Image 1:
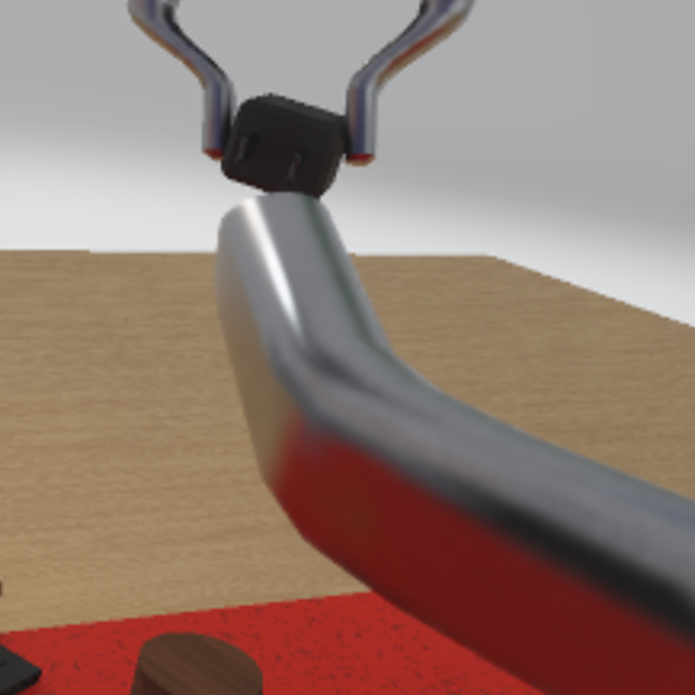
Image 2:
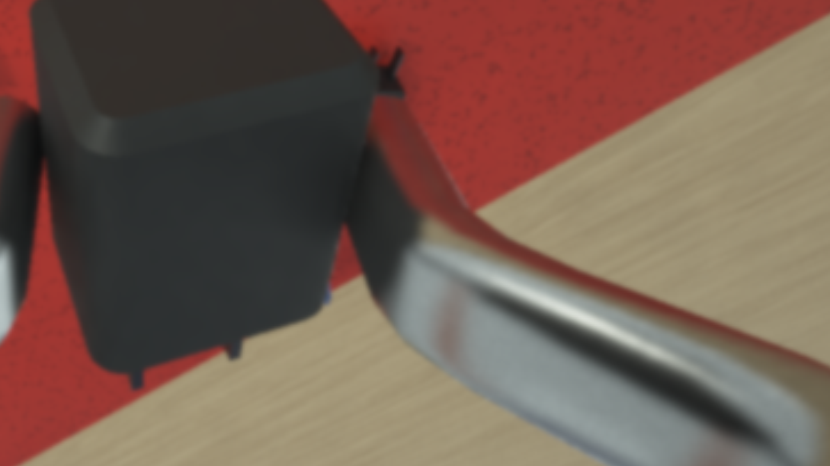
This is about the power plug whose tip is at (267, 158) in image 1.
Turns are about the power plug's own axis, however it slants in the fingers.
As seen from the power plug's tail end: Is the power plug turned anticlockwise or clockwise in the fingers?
Anticlockwise
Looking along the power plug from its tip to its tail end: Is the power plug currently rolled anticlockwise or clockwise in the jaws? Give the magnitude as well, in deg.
17° clockwise
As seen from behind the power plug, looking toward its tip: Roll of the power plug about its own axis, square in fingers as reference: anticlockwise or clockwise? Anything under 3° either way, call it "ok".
Anticlockwise
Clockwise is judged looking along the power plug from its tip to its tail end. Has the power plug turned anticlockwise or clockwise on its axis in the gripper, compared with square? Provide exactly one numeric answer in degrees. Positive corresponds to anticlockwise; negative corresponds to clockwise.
-17
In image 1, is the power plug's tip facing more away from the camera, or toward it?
Toward
